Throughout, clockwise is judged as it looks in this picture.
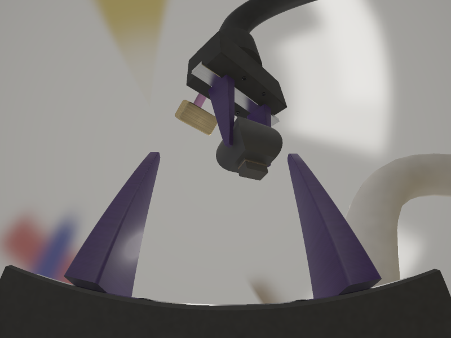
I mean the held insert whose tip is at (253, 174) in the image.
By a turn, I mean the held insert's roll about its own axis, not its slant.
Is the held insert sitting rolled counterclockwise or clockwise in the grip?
Counterclockwise
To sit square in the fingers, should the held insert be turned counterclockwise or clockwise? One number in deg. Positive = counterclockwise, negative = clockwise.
-17.4
